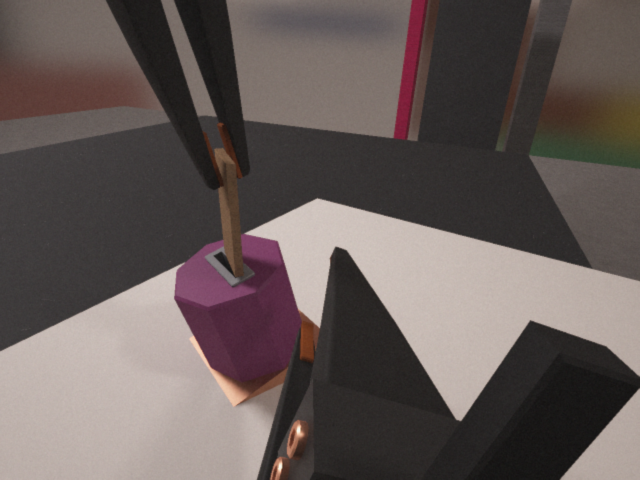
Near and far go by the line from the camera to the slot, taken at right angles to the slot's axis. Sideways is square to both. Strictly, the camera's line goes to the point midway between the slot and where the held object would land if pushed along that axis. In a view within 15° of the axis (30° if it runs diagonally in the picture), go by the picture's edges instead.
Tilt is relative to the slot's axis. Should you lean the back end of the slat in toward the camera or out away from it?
toward

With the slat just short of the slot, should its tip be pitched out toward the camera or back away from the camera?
Back away from the camera

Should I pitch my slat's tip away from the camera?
Yes.

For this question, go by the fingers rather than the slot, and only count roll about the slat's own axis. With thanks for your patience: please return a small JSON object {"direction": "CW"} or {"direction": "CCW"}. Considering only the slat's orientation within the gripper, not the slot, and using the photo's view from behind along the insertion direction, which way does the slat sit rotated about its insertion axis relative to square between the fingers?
{"direction": "CW"}

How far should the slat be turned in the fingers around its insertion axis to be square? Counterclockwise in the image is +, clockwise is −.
14°

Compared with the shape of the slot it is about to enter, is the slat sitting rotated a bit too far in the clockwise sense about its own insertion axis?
Yes

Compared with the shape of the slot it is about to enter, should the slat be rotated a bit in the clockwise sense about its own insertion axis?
No

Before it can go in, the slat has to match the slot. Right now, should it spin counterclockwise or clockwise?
counterclockwise

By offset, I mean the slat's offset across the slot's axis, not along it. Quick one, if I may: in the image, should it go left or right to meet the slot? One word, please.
left

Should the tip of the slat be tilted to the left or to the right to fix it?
The tip should be tilted to the right.

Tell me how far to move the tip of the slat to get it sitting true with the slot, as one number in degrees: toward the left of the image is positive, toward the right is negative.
-14°

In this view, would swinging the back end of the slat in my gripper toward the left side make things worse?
No

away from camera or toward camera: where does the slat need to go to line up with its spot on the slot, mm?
away from camera, 2.6 mm
